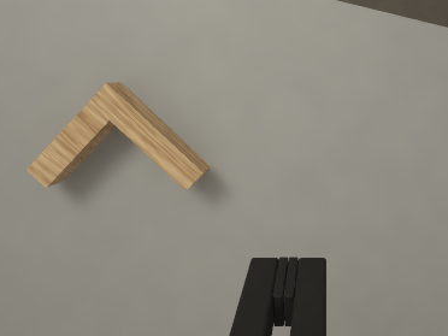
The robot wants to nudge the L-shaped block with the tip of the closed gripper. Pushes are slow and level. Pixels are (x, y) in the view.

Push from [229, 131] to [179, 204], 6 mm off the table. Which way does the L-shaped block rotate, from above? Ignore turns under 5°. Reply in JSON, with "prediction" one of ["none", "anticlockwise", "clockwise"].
{"prediction": "clockwise"}
